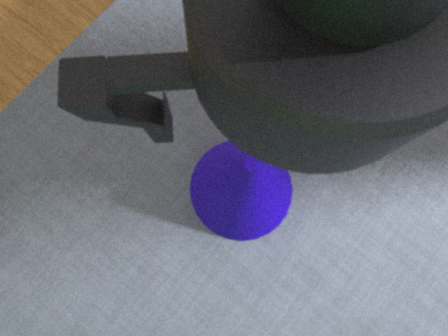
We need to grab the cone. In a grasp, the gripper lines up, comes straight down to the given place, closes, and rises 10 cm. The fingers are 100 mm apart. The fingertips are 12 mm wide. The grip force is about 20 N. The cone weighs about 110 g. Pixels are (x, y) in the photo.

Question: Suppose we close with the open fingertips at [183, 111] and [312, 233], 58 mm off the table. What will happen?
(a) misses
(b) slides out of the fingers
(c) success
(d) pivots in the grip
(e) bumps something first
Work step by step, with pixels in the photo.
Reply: Way in: clear.
The fingers overlap it by 18 mm from their tips.
Width at the pads: 22 mm
Once gripped, the pads press on it about 25° from head-on.
Weight: about 110 g
Center of mass: [243, 183], 0 mm horizontally from the middle of where it's gripped
The pads can hold that.
Answer: c
